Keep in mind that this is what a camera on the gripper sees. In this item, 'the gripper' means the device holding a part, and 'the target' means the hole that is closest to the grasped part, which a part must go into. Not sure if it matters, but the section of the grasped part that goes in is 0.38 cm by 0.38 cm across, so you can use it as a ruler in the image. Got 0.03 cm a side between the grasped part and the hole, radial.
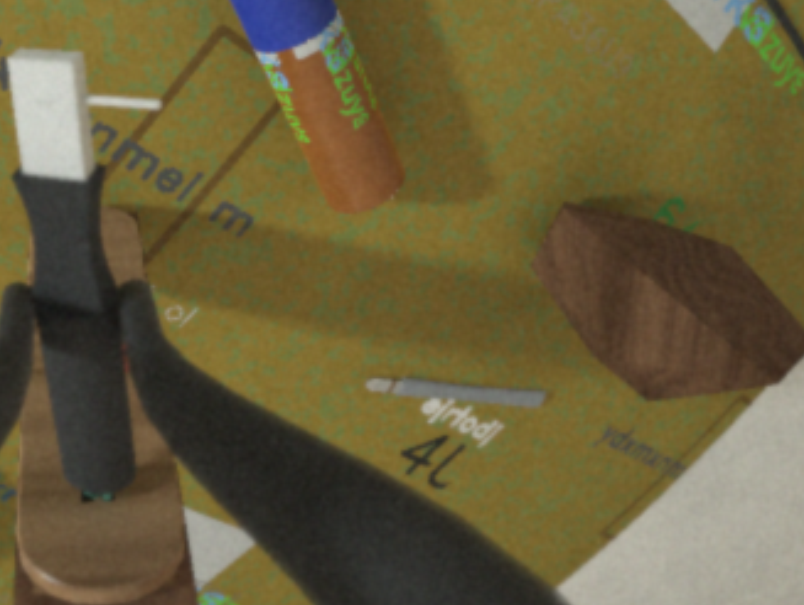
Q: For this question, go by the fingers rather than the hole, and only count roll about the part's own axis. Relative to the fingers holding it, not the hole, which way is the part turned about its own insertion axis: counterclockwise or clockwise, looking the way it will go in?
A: Clockwise
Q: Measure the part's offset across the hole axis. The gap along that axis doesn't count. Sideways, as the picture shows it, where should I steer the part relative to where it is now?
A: Further left
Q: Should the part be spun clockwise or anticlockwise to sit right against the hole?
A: anticlockwise
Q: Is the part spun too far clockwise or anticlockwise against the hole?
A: clockwise
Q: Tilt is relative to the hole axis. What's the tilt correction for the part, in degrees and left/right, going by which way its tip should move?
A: 3° left
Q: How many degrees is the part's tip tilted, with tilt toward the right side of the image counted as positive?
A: 3°
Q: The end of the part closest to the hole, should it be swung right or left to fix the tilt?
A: It should be swung left.
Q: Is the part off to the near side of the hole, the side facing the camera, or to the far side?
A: near
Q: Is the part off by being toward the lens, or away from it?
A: Toward the lens, 1.1 mm.
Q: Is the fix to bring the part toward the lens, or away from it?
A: Away from the lens, 1.1 mm.
